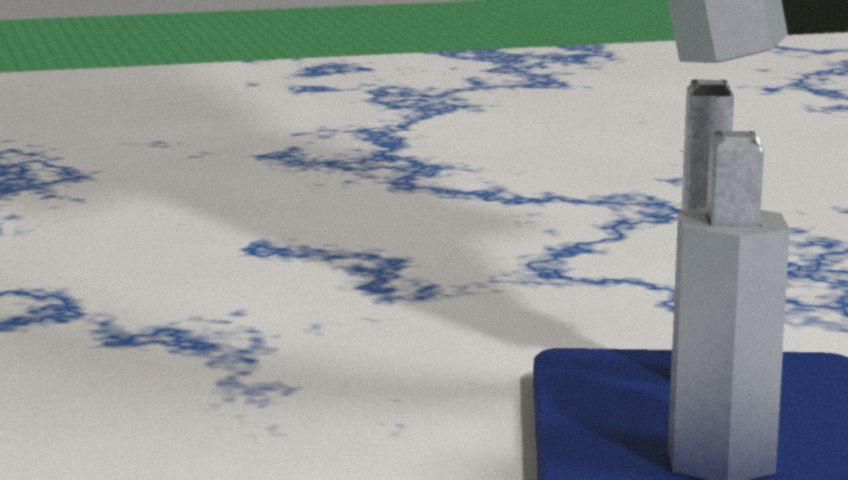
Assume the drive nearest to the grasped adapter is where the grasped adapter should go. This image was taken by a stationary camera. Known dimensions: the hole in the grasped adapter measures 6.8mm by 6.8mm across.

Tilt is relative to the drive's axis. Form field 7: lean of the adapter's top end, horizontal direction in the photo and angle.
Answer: Left, 13°

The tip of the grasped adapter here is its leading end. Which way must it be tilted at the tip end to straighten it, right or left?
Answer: left

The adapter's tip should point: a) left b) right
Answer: a

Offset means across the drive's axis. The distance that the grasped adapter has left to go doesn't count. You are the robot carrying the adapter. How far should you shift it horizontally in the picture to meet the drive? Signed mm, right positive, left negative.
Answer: -3.1 mm

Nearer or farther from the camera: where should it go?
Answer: farther

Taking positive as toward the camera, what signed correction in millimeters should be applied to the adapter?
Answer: -6.0 mm

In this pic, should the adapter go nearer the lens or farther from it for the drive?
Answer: Farther
